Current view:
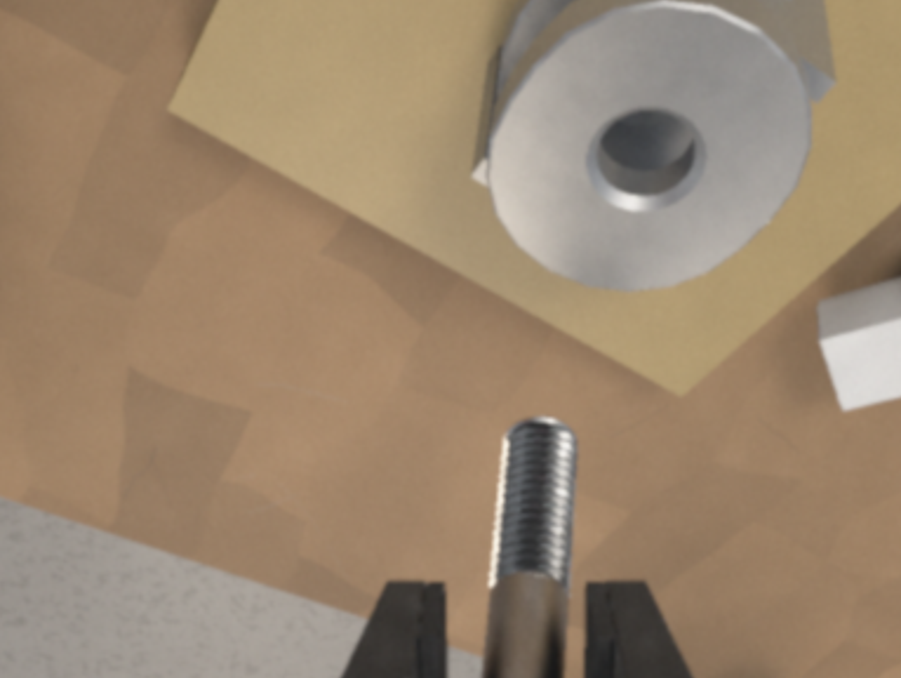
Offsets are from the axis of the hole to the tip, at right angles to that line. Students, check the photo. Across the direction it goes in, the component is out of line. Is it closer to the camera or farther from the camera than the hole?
Farther

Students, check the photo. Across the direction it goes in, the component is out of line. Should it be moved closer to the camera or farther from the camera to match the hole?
Closer

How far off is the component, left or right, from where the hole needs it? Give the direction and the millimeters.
11 mm left
